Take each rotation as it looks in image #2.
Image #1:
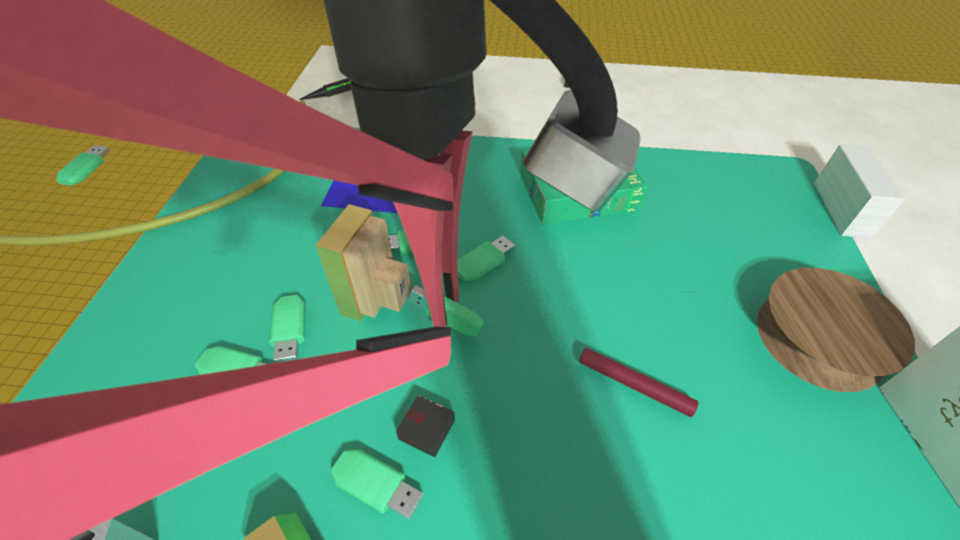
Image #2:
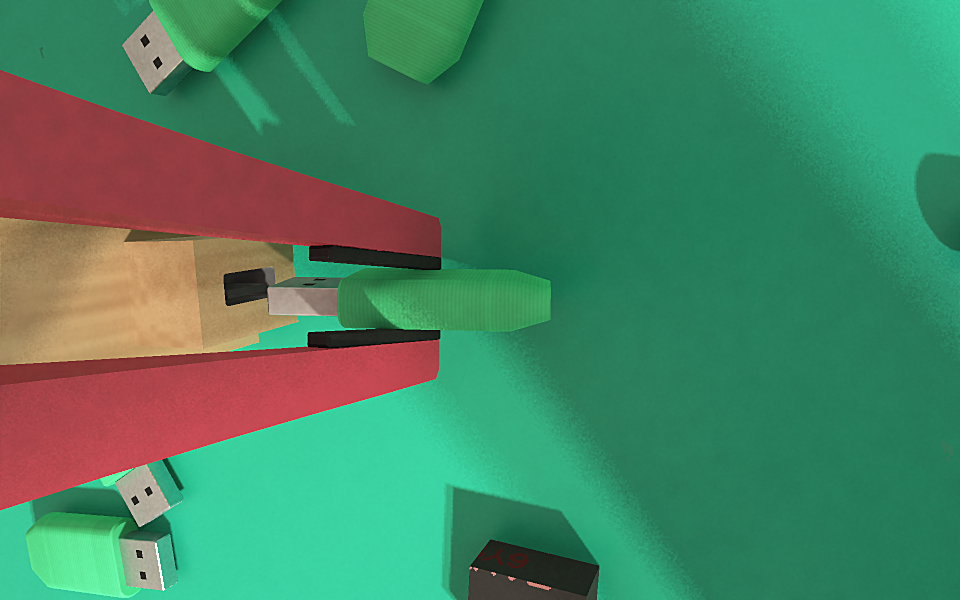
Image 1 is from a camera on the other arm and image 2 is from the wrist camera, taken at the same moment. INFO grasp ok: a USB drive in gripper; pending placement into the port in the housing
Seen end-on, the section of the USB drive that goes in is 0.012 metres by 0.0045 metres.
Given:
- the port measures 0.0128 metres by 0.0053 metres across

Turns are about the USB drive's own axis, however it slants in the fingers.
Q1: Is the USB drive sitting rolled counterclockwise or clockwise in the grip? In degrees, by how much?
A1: counterclockwise, 10°
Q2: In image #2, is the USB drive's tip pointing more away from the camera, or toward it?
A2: away
